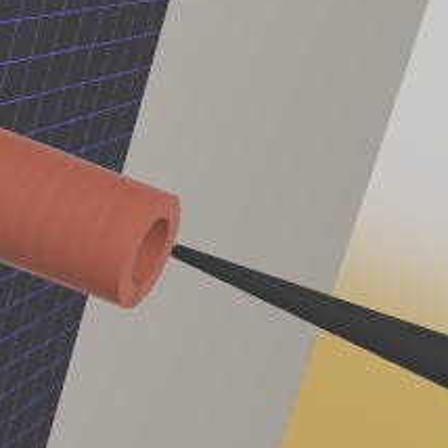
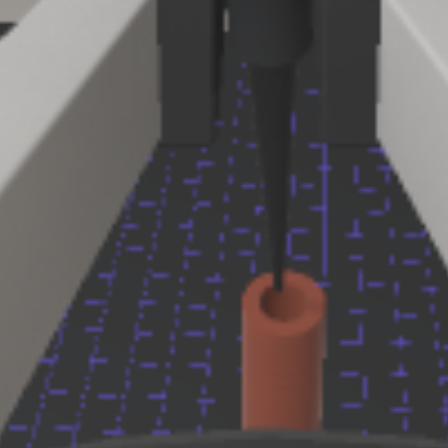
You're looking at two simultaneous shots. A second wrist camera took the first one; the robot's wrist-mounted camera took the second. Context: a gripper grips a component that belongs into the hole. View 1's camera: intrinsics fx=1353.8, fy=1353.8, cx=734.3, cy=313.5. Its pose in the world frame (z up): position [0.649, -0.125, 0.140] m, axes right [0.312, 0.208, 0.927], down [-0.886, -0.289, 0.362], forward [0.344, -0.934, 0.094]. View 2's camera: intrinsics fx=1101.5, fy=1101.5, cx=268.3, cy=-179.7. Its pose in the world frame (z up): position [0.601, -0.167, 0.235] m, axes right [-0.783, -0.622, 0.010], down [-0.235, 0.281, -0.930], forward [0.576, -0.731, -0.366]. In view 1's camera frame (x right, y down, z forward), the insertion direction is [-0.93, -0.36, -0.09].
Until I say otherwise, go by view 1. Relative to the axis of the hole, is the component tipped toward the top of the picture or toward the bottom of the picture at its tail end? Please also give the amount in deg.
down, 1 degree
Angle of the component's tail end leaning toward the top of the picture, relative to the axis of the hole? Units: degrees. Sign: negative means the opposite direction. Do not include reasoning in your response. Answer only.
-1
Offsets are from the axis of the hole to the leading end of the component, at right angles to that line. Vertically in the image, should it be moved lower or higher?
Lower
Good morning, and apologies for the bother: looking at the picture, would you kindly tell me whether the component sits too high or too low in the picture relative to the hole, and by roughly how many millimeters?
Too high, by 1 mm
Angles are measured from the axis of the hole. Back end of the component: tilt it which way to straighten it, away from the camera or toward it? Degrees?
Away from the camera, 8°
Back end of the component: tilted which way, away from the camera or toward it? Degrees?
Toward the camera, 8°
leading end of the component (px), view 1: [174, 250]
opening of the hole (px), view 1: [150, 251]
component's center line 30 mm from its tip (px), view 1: [411, 346]
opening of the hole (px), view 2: [284, 302]
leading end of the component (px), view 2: [278, 288]
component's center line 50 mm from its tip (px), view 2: [271, 64]
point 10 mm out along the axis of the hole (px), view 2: [284, 256]
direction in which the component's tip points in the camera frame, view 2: [0.02, 0.87, 0.49]
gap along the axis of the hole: 2 mm
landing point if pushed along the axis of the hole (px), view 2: [278, 299]
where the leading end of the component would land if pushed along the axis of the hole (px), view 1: [155, 242]
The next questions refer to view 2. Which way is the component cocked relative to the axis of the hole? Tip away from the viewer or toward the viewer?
away
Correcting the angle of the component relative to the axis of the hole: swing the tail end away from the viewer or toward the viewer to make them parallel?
away
